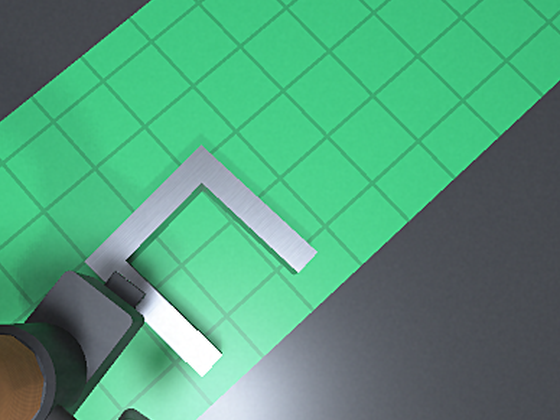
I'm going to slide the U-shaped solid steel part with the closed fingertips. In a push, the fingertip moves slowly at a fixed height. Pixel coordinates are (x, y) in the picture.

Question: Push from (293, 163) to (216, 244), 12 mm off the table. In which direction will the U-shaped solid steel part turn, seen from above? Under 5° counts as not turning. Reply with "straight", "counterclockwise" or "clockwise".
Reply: clockwise
